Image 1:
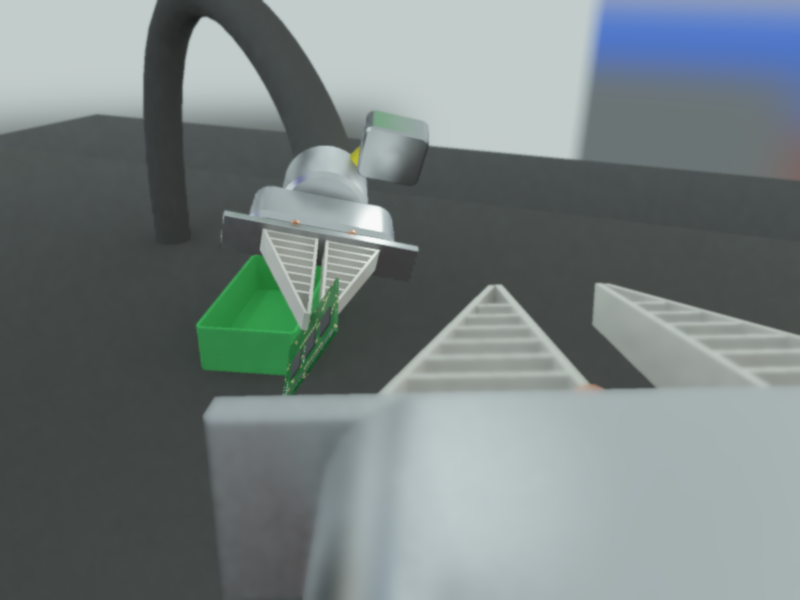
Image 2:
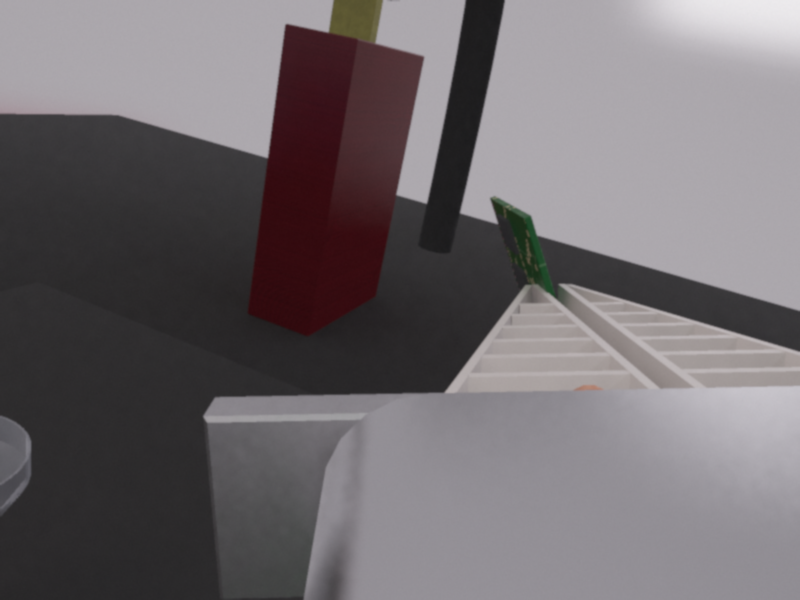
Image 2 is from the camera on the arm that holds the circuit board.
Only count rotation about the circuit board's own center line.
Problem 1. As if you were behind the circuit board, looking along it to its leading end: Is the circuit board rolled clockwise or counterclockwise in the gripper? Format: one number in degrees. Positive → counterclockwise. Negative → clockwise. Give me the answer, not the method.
19
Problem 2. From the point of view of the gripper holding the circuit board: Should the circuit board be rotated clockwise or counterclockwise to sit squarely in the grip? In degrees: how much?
Clockwise, 19°
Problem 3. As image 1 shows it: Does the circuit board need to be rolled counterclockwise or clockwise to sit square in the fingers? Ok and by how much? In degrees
Counterclockwise, 19°
